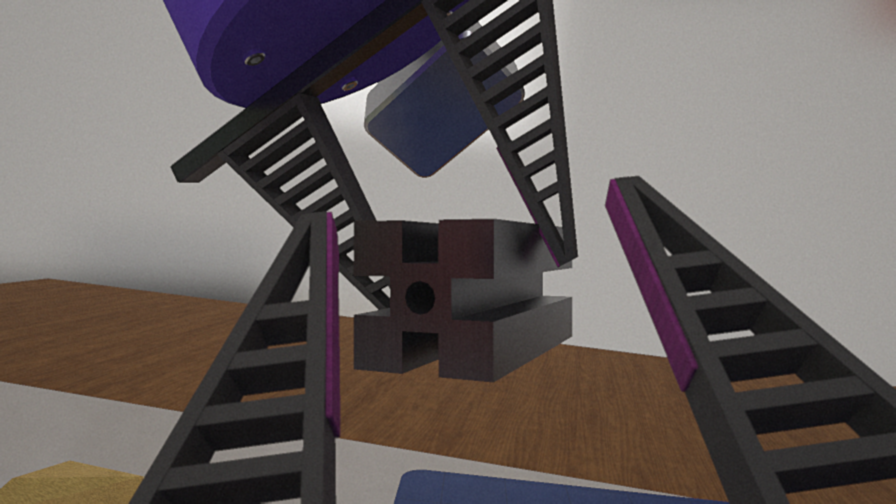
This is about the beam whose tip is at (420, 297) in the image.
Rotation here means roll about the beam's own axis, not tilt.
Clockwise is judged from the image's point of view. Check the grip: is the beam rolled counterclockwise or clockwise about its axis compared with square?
Clockwise
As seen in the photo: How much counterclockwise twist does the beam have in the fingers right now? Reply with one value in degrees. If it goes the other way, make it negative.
-27
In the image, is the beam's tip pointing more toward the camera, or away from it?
Toward
